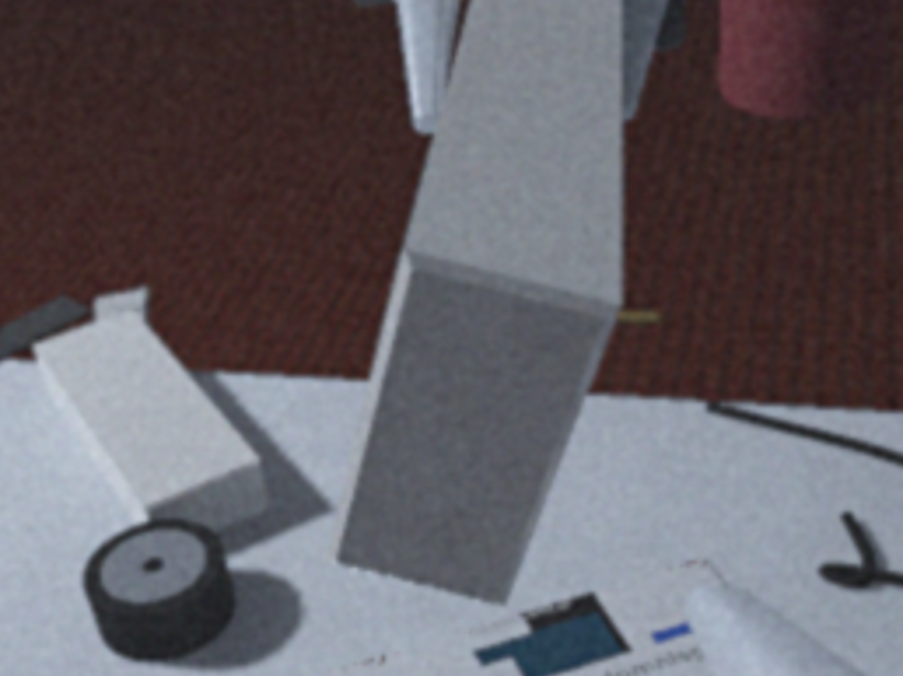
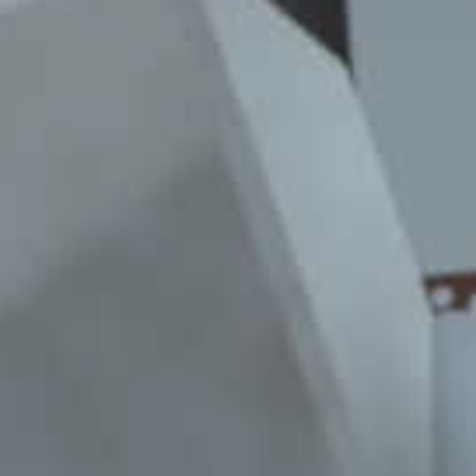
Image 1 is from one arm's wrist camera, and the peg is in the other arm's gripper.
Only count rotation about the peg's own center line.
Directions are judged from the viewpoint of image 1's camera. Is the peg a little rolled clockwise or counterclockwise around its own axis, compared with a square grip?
Clockwise

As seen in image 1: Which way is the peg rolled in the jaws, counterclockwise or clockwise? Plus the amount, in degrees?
19° clockwise
